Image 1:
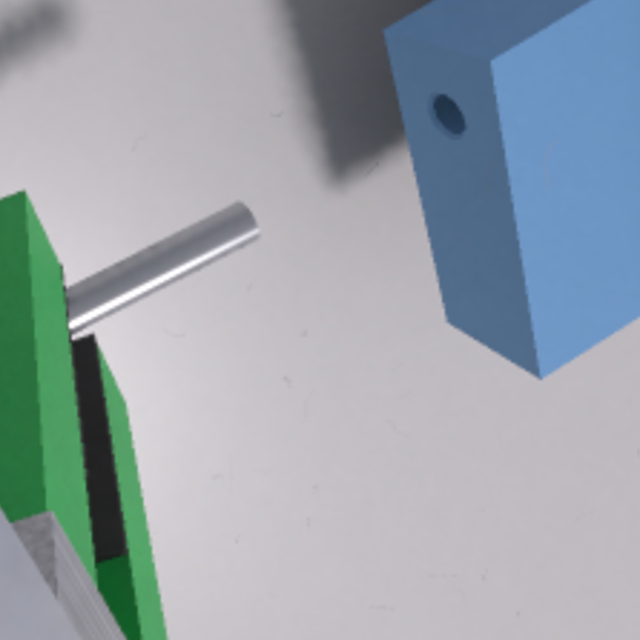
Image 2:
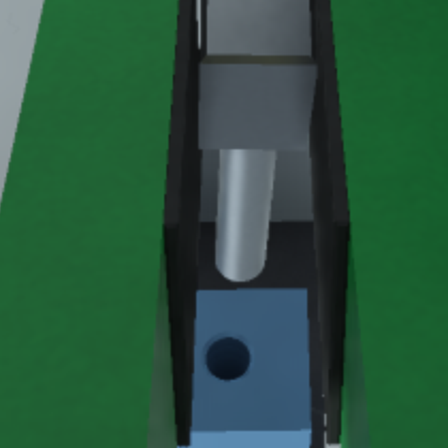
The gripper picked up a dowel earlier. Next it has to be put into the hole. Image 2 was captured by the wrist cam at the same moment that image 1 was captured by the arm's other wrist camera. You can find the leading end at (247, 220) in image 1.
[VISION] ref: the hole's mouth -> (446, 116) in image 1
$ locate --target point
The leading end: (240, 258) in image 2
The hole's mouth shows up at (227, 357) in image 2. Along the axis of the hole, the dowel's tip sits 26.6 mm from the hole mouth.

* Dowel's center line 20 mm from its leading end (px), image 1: (87, 302)
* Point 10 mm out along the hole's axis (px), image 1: (374, 159)
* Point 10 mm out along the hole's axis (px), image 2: (225, 323)
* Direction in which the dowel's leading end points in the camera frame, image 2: [-0.06, 0.61, 0.79]
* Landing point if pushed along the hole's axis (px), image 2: (243, 357)
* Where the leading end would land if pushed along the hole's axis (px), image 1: (443, 103)
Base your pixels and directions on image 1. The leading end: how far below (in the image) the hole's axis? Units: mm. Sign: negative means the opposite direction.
-1
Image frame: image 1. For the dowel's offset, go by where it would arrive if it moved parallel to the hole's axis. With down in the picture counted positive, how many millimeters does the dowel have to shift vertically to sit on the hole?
1 mm
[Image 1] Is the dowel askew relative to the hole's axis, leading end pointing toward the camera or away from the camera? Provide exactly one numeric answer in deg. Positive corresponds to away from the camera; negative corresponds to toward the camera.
-1
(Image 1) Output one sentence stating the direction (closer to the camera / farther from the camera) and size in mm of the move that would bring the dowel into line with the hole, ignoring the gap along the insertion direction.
Move it 1 mm farther from the camera.
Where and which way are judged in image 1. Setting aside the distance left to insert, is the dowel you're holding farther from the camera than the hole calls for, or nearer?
Nearer
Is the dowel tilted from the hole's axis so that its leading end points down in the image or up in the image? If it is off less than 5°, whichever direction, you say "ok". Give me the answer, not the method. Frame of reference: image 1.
ok
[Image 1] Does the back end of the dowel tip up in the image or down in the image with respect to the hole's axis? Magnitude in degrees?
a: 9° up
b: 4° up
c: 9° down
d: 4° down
b
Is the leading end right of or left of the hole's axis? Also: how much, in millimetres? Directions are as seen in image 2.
Right, 2 mm
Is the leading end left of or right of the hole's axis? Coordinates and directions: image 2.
Right
